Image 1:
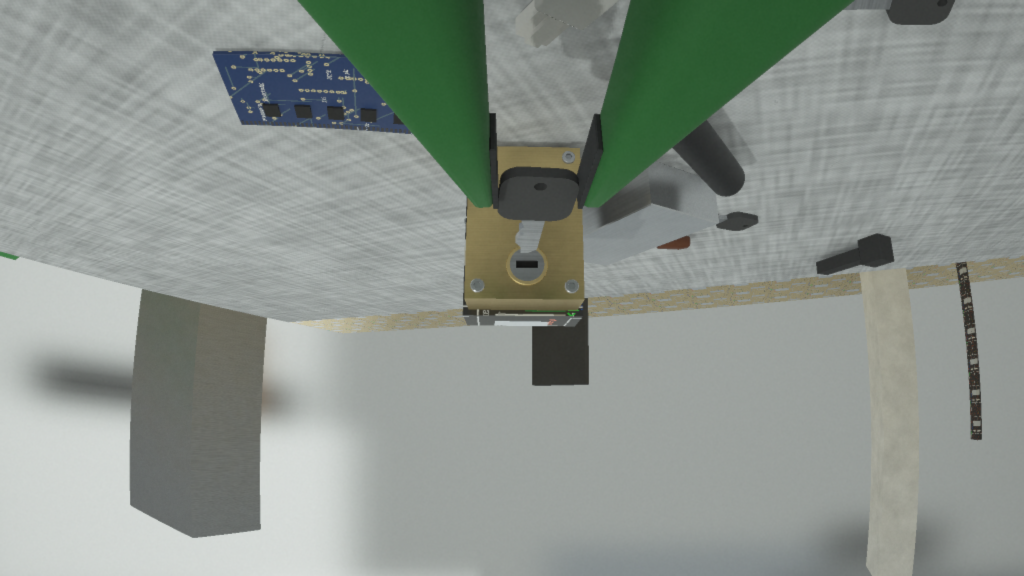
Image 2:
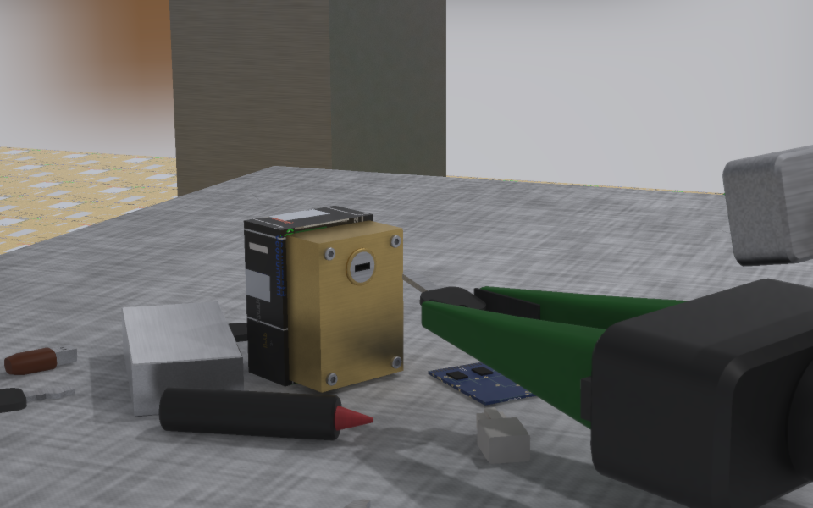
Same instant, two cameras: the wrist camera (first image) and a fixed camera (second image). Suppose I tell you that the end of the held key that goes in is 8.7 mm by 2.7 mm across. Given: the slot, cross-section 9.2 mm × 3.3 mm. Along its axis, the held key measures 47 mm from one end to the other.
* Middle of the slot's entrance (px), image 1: [527, 264]
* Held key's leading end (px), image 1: [524, 249]
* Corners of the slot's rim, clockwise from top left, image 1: [516, 260], [537, 260], [537, 268], [516, 267]
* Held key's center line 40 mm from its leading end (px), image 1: [539, 186]
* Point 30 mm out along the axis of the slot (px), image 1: [529, 242]
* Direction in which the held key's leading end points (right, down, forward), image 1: [-0.10, 0.42, 0.90]
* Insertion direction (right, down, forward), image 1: [-0.01, 0.22, 0.97]
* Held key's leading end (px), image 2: [406, 272]
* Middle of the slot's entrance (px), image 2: [362, 267]
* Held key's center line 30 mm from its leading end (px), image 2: [445, 298]
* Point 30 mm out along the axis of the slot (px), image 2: [404, 278]
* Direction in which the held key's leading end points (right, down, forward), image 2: [-0.57, -0.38, 0.73]
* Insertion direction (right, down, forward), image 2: [-0.65, -0.17, 0.74]
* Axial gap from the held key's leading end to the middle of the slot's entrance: 28.9 mm
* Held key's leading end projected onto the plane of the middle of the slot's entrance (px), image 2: [365, 261]
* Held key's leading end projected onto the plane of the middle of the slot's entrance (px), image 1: [521, 269]

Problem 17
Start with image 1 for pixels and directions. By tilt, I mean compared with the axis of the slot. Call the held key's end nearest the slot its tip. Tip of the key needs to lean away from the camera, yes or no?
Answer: Yes

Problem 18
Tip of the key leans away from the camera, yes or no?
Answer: No

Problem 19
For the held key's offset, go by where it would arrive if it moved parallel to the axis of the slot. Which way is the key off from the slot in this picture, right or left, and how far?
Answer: Left, 1.9 mm

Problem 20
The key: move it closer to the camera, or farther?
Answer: Farther

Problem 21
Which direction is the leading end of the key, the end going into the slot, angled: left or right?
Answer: left
